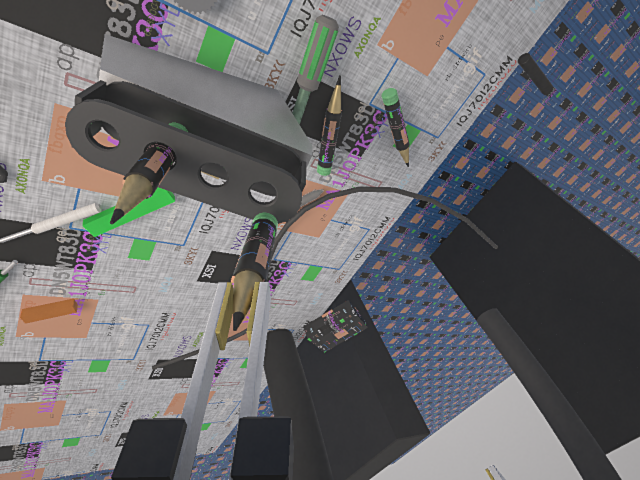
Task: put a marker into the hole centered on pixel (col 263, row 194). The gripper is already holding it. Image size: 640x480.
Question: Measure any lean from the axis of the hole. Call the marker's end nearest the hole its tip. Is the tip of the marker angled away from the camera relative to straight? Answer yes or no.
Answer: yes

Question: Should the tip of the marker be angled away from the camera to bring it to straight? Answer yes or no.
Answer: no

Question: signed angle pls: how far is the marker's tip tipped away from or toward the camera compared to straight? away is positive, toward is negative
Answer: +11.3°

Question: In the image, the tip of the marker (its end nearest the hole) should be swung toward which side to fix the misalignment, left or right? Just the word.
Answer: left

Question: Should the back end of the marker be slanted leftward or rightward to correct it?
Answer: It should be slanted rightward.

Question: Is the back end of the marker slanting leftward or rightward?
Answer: It slants leftward.

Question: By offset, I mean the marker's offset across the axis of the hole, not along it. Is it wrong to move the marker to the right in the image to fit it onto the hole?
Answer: Yes

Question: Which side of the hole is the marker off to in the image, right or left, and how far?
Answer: Right, 4.1 mm

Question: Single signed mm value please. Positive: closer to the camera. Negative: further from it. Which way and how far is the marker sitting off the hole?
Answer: -12.5

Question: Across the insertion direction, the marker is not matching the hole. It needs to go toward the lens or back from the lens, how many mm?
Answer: Toward the lens, 12.5 mm.
